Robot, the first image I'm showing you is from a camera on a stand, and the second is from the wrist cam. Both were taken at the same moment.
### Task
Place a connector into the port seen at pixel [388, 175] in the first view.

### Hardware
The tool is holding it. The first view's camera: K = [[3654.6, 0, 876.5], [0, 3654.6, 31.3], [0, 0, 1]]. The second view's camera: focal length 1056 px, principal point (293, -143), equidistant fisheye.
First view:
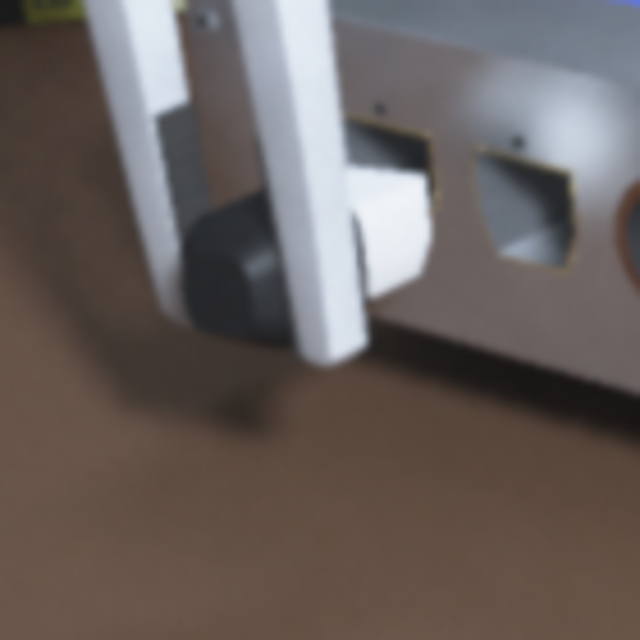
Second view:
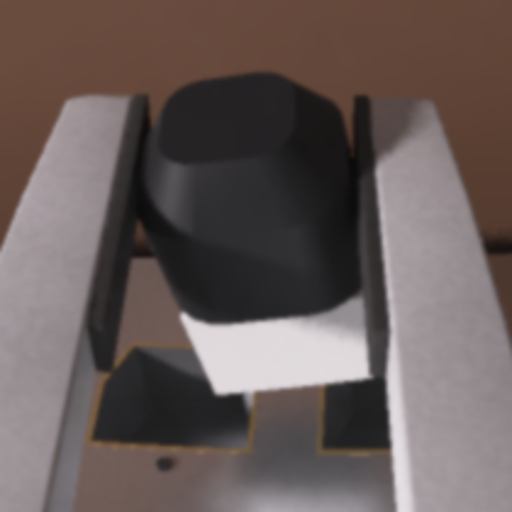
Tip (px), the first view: (380, 219)
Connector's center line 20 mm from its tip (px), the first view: (289, 261)
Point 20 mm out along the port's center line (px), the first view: (288, 219)
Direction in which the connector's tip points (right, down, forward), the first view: [0.52, -0.25, 0.82]
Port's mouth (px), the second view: (402, 397)
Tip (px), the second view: (298, 334)
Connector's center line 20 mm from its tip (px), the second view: (260, 222)
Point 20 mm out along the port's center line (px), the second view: (402, 294)
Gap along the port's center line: 13.4 mm
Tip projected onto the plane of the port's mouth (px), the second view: (305, 399)
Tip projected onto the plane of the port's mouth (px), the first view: (445, 189)
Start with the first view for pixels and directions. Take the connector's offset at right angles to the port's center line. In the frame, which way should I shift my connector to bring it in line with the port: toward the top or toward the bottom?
top
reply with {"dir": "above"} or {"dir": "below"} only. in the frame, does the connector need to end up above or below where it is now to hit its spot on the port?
{"dir": "above"}
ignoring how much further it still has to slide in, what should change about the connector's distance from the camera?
make it farther
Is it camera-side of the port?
Yes.
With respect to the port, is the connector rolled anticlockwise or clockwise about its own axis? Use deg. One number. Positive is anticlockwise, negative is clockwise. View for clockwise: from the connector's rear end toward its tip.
3.3
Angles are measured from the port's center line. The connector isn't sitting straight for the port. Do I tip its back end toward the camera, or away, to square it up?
Away
